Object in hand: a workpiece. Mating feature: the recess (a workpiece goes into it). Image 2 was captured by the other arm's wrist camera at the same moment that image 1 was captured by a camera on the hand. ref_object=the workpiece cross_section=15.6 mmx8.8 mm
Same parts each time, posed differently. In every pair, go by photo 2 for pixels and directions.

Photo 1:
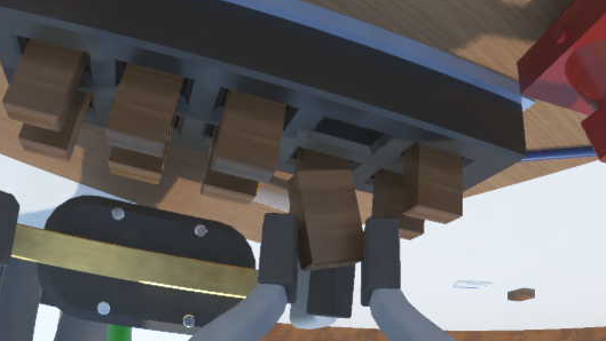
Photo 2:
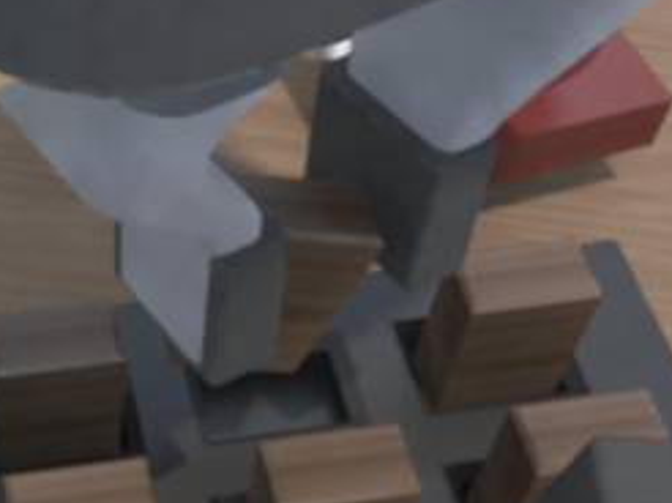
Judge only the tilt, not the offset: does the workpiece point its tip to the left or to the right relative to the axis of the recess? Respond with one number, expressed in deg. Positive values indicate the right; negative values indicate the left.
-16
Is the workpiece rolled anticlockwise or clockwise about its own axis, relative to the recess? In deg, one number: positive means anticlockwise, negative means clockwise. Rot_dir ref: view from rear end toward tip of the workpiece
-2
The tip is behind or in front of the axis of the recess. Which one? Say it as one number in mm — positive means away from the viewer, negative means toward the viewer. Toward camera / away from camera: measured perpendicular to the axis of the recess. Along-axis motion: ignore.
-3.6
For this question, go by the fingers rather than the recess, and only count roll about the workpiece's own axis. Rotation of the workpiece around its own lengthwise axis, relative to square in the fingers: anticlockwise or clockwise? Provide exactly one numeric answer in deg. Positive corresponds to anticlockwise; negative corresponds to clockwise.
-23
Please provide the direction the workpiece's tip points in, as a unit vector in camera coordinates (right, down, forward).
[-0.25, 0.60, 0.76]

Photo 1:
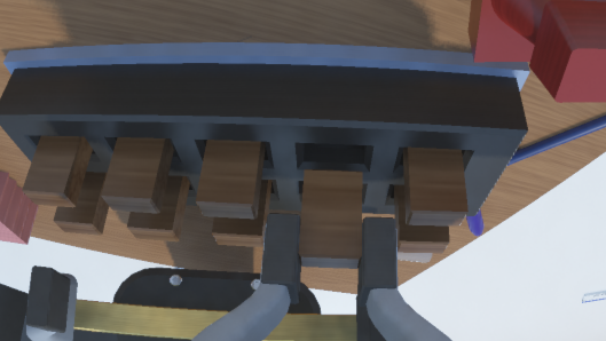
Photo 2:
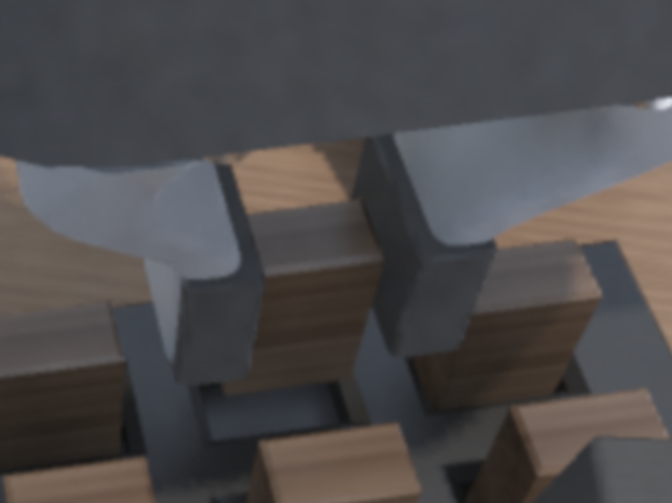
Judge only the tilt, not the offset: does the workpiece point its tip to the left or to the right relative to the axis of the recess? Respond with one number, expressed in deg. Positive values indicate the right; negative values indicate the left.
0
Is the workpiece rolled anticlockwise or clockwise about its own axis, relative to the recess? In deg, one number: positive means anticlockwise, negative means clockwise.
0
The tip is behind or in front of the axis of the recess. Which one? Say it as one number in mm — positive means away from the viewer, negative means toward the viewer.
0.0
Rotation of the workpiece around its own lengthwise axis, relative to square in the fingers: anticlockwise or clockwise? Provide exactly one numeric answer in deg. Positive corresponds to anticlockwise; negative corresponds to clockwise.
0
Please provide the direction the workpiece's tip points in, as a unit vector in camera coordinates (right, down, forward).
[0.04, 0.59, 0.81]

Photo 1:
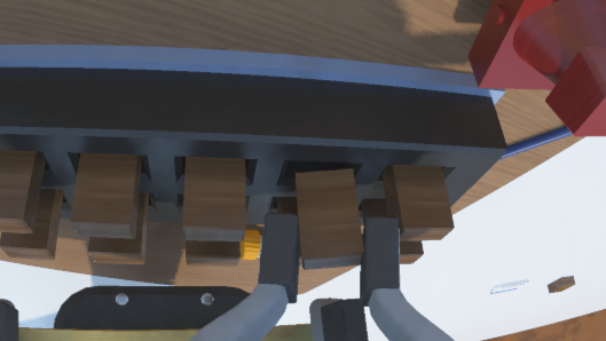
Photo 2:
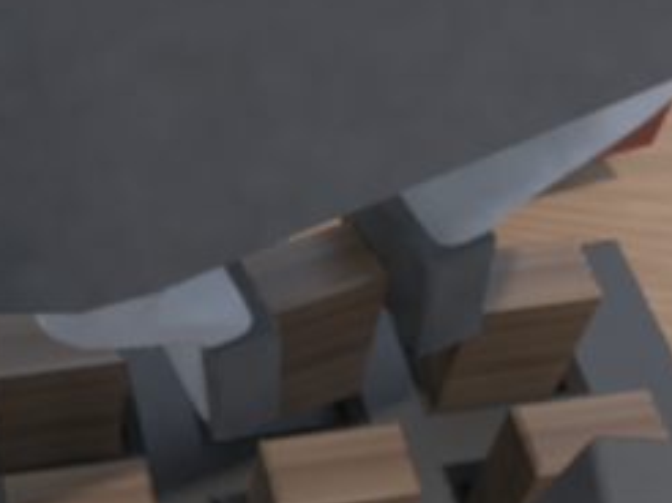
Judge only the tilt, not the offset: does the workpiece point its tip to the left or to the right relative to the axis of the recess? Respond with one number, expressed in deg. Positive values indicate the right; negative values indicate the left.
1
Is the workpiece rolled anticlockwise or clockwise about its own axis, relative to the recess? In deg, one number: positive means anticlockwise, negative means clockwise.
13
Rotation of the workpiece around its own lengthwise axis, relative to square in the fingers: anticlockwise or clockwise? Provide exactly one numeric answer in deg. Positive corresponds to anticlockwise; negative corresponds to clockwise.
0
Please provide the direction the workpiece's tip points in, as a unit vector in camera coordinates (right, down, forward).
[0.05, 0.62, 0.79]

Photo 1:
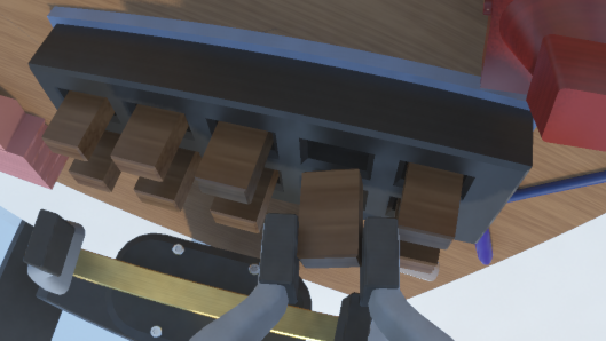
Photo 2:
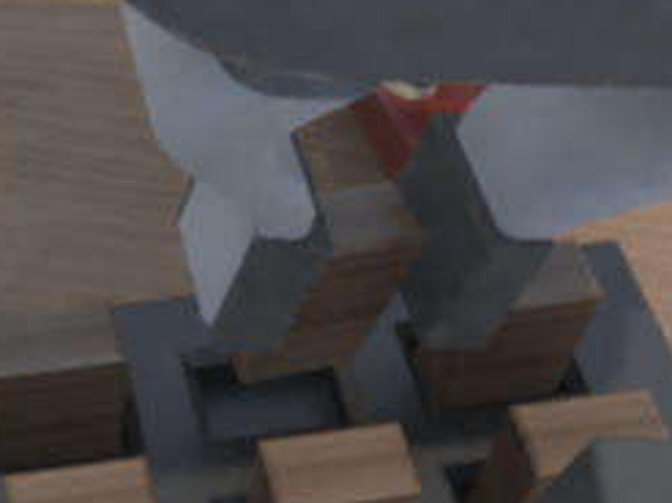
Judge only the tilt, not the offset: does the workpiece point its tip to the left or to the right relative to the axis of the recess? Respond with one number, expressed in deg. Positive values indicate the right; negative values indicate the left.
-11
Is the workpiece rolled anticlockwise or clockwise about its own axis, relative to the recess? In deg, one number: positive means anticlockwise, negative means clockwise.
11
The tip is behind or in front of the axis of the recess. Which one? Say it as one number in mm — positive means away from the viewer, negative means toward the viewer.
1.8
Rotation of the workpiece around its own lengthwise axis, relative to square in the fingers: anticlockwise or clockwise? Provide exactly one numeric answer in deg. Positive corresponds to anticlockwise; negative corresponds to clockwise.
11
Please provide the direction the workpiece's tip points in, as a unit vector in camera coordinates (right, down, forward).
[-0.17, 0.61, 0.78]

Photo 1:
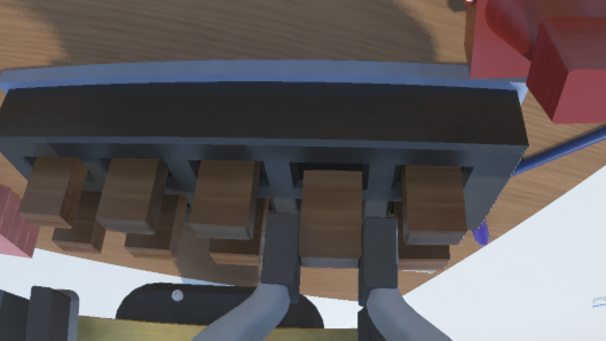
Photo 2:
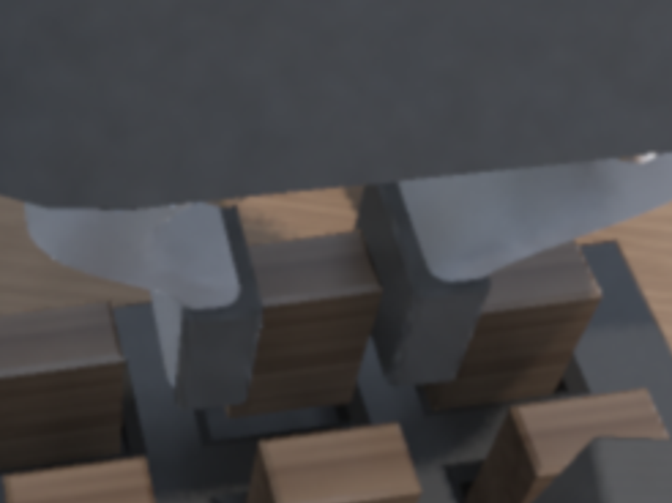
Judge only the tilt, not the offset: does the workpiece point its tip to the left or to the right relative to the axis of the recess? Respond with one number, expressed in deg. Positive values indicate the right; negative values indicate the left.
0
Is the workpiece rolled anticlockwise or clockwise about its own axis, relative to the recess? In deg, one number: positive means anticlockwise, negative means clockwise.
0
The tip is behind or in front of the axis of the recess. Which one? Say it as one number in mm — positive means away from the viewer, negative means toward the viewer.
0.5
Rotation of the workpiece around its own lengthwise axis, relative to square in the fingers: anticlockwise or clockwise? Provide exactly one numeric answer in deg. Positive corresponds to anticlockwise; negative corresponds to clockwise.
2
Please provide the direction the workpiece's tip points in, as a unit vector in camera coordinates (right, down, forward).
[0.04, 0.59, 0.81]

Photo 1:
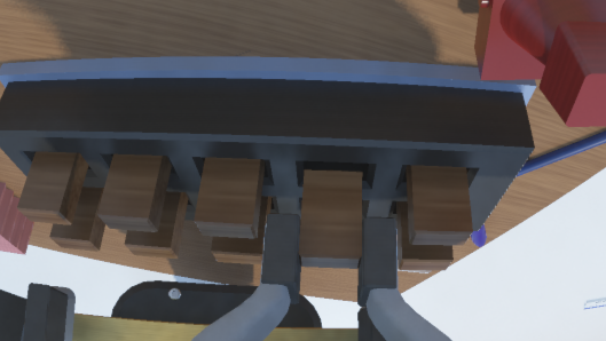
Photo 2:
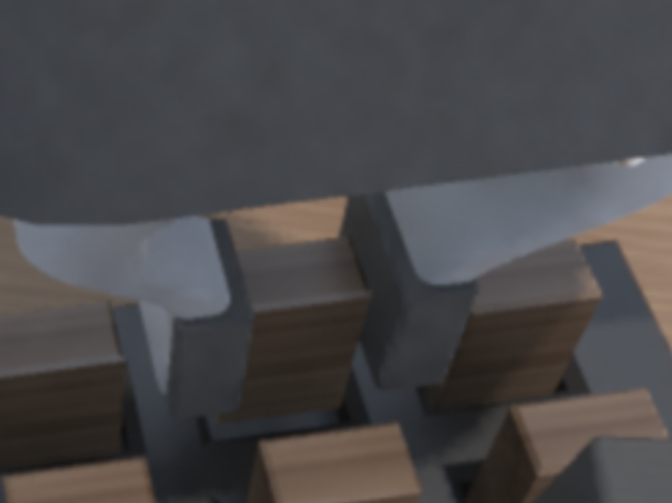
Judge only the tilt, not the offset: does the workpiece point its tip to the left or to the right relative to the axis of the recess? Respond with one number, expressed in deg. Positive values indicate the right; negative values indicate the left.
0
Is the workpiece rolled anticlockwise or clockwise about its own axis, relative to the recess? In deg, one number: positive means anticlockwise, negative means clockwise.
0
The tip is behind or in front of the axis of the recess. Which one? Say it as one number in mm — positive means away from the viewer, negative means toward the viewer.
-0.7
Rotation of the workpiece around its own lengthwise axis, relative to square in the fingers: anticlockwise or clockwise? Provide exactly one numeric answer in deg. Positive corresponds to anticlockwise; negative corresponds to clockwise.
0
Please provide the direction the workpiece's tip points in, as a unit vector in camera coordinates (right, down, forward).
[0.04, 0.59, 0.81]
